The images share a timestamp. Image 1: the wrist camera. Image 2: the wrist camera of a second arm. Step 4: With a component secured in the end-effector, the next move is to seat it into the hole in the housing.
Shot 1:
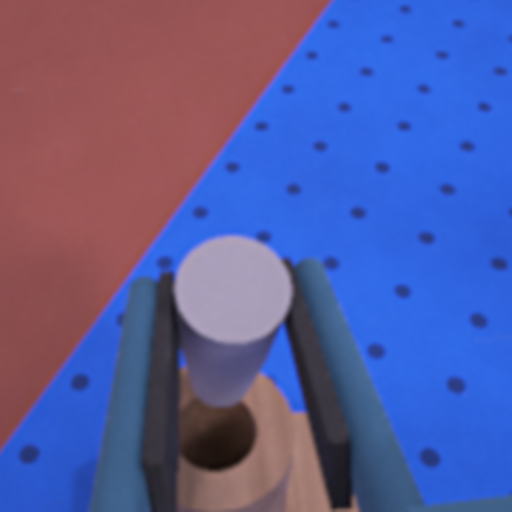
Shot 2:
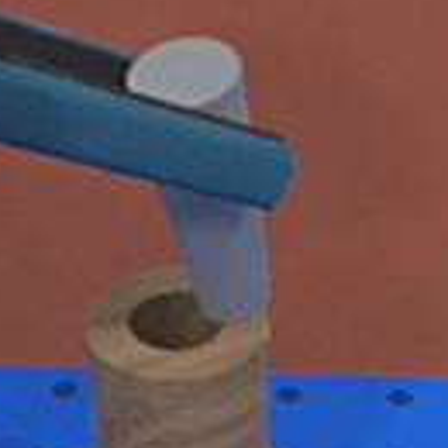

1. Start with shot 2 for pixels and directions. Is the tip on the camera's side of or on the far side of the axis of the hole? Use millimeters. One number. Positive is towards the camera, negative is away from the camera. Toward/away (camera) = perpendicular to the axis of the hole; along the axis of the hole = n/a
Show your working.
Shot 2: tip at (234, 297), hole at (175, 320)
Shot 1: tip at (220, 377), hole at (215, 430)
Let g be the gap along the axis, d the offset away from shot 2's camera, and s the offset to the right in shot 2
s ≈ 9.2 mm
In shot 2 it looks 3.4 mm out along the axis: 0.8 g + 0.61 d - 0.02 s = 3.4
In shot 1 it looks 1.7 mm across the axis (right is positive): -0.89 d + 0.46 s = 1.7
Solving: g = 2.3 mm, d = 2.8 mm
Final answer: -2.8
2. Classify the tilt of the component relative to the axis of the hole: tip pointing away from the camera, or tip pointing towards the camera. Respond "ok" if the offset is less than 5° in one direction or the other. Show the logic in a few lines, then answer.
If it were straight, the component would be seen about 54° from end-on
It's seen about 46° from end-on
Its back end leans 54 - 46 = 8° towards the camera, so its tip points away from the camera
Final answer: away
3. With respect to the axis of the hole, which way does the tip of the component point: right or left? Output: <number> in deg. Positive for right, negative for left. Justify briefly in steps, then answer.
Tip at (234, 297)
30 mm back along its center line: (199, 143)
If it were straight, that would be at (232, 124)
The difference has a component of 33.9 px left
At about 7.12 px/mm, that's 33.9 / 7.12 = 4.8 mm
Its back end leans asin(4.8 / 30) = 9° that way, so its tip points right
Final answer: 9
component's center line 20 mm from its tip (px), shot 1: (225, 341)
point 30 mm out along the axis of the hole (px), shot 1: (209, 346)
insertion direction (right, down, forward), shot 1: [0.01, 0.61, 0.80]
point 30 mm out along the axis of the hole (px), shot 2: (168, 149)
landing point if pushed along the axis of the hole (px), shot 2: (234, 308)
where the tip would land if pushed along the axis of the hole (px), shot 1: (221, 382)
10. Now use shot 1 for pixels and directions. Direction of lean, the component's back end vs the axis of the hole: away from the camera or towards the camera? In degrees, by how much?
12° towards
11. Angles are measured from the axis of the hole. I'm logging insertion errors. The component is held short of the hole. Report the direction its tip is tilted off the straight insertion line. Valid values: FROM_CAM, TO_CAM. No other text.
FROM_CAM
